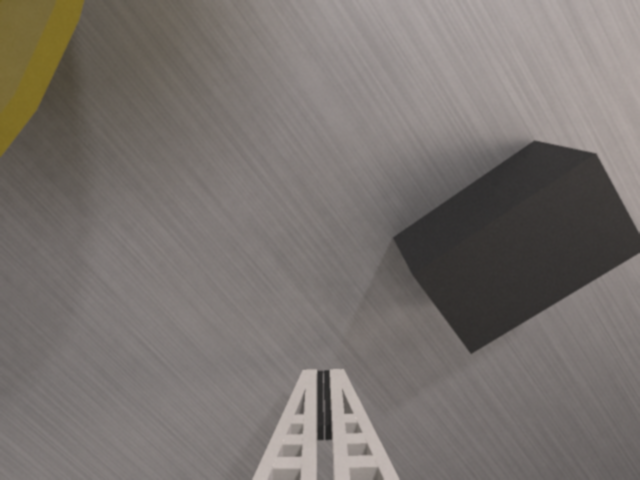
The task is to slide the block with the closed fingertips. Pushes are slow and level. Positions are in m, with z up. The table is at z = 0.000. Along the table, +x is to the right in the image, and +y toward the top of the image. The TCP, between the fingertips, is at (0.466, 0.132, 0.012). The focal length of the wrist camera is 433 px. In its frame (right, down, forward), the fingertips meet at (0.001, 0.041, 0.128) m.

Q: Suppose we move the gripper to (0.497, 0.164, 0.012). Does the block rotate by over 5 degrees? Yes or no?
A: No
